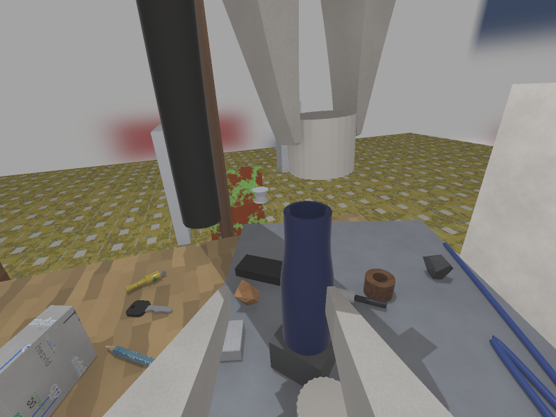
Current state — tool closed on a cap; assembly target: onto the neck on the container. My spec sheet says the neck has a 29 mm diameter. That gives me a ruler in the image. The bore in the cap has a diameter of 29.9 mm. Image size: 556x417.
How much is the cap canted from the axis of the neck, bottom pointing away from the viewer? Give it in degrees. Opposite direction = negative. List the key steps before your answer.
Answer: If it were straight, the cap would be seen about 74° from end-on
It's seen about 72° from end-on
Its rear end leans 74 - 72 = 2° toward the viewer, so its bottom points away from the viewer
So: 2
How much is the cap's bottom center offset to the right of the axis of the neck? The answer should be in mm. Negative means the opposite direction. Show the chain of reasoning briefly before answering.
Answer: Bottom at (320, 169), neck at (307, 209)
Gap along the axis ≈ 24.1 mm
Pushed straight on, it lands at (319, 207)
Its miss has a component of 12.2 px to the right
Scale that way ≈ 1.68 px/mm
Offset = 12.2 / 1.68 = 7.3 mm
So: 7.3
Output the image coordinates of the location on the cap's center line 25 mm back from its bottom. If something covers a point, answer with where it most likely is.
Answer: (320, 122)
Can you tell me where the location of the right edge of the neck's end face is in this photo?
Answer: (331, 210)
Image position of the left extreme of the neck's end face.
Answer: (284, 209)
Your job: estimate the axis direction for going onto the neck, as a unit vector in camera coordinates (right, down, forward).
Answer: [0.04, 0.91, 0.42]
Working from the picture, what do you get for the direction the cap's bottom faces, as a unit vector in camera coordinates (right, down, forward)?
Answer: [0.08, 0.90, 0.44]
